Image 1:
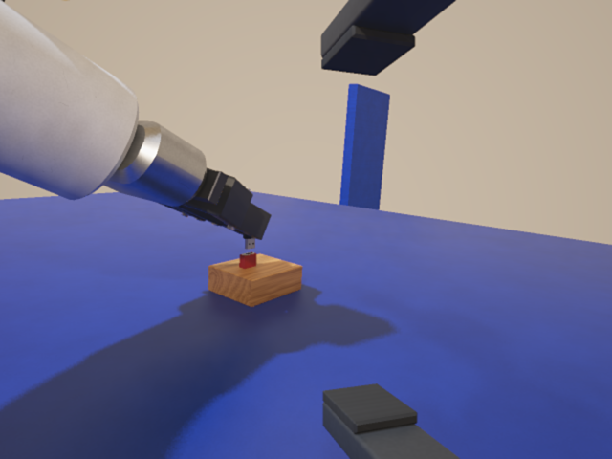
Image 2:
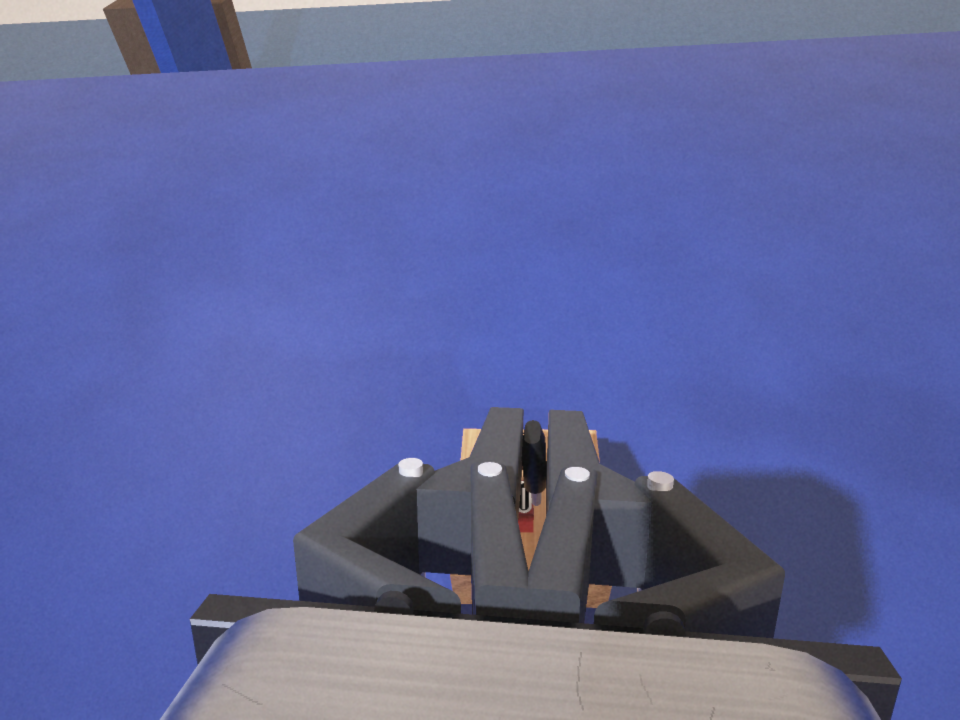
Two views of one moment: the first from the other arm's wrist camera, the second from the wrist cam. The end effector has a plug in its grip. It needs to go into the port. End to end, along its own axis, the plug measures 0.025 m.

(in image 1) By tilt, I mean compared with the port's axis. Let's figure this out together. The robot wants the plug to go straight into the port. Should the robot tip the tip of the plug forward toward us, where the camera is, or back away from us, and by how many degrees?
Back away from us, 4 degrees.
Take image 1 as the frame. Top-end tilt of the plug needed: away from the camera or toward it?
The top end needs tilting 4° toward the camera.
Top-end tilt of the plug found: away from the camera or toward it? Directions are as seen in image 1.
The top end is tilted 4° away from the camera.
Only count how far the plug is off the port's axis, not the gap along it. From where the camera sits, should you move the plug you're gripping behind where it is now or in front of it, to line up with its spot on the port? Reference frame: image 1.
Behind
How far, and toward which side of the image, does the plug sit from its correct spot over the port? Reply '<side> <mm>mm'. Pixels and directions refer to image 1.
right 1.0mm
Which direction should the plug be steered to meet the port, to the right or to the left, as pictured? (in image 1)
It should be steered to the left.
